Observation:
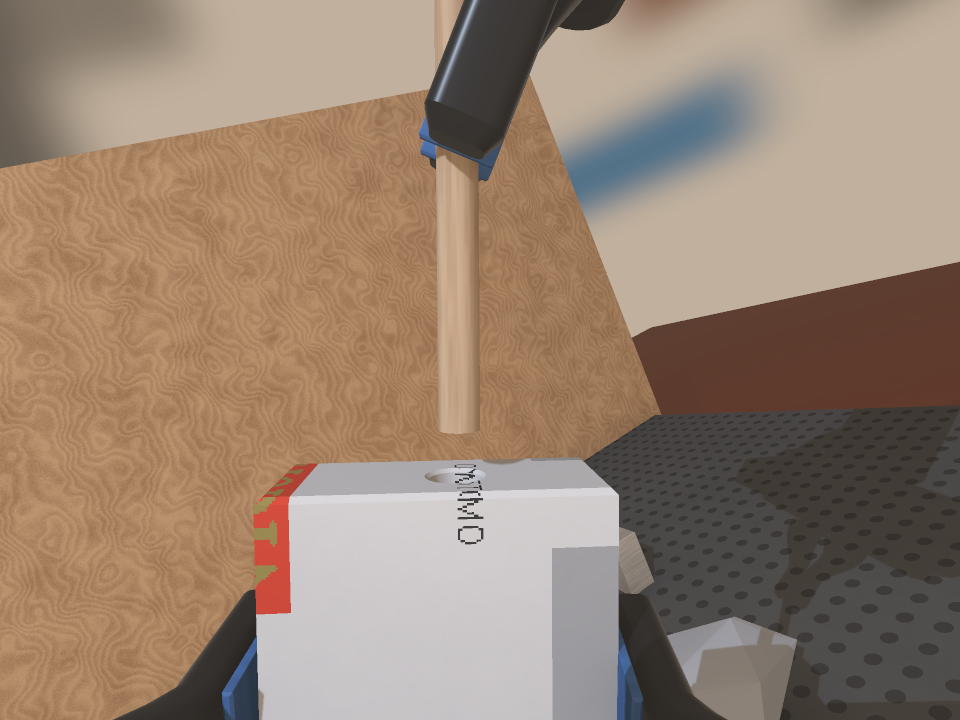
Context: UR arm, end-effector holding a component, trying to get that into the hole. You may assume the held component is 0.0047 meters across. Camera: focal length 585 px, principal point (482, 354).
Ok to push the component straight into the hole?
Yes. It's lined up and straight, so guide it straight in.
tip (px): (459, 429)
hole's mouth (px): (455, 475)
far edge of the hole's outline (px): (455, 468)
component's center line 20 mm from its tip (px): (457, 251)
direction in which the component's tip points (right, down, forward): [0.01, 1.00, 0.05]
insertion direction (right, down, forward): [0.01, 1.00, 0.05]
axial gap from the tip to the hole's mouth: 5.2 mm
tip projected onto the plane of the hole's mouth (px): (459, 475)
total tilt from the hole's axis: 0°
